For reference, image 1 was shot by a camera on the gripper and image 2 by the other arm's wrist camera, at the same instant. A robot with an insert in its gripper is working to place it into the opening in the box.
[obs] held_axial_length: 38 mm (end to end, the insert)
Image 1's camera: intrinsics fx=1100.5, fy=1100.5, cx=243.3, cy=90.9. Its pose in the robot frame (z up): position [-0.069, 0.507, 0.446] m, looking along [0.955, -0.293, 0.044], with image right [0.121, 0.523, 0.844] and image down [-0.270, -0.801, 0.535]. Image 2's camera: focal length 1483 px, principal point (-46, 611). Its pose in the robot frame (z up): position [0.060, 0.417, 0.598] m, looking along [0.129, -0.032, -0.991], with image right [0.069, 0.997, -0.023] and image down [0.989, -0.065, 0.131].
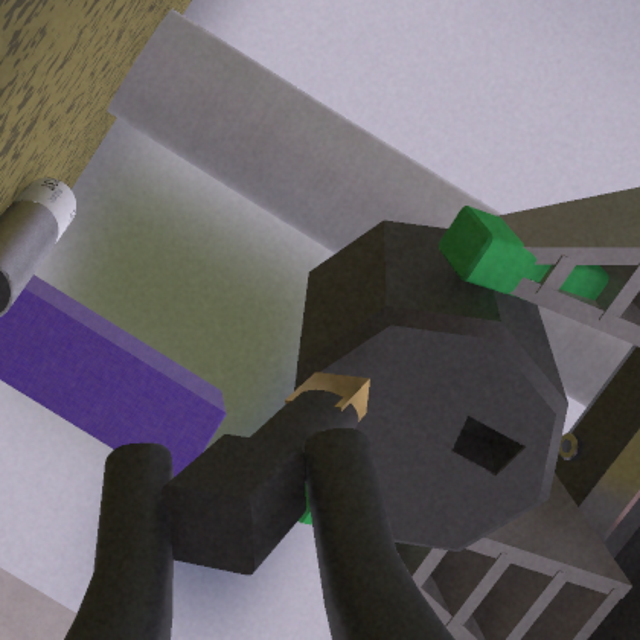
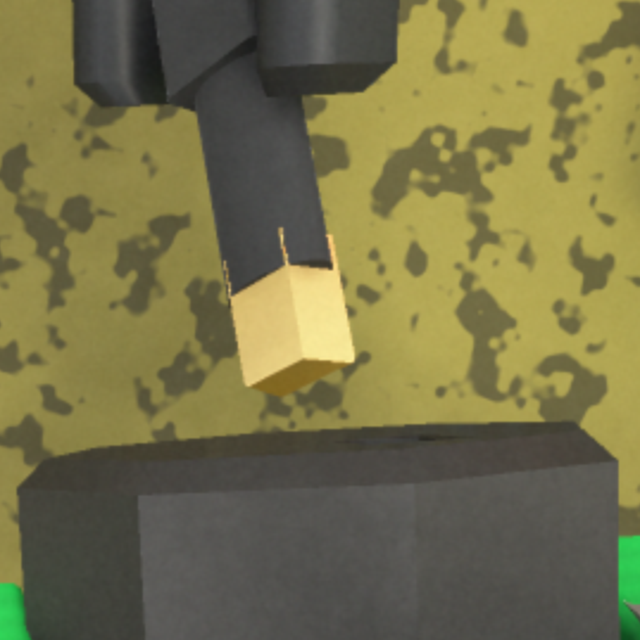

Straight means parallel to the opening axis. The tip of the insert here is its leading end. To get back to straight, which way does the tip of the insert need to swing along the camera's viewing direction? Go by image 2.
Away from the camera

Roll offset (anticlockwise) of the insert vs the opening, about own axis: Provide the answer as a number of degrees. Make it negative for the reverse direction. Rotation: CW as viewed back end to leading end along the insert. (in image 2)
34

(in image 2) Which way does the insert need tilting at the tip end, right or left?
Left

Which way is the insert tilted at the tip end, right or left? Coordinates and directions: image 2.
Right

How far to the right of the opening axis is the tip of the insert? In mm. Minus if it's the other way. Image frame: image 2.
-6

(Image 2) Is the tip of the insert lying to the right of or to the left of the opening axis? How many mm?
6 mm left

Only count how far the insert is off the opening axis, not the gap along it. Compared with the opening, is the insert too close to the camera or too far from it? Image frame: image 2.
Too far

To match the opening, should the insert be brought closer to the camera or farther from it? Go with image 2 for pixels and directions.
Closer
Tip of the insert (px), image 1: (344, 392)
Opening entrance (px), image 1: (485, 447)
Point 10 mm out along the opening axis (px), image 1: (493, 494)
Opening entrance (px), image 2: (397, 439)
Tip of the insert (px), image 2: (295, 376)
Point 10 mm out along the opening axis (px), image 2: (393, 273)
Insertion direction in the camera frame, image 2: [0.07, 0.99, 0.15]
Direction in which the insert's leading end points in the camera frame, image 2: [0.11, 0.97, -0.23]
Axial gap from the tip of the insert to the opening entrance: 4 mm
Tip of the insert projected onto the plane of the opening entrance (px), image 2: (297, 432)
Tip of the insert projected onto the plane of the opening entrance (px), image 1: (345, 375)
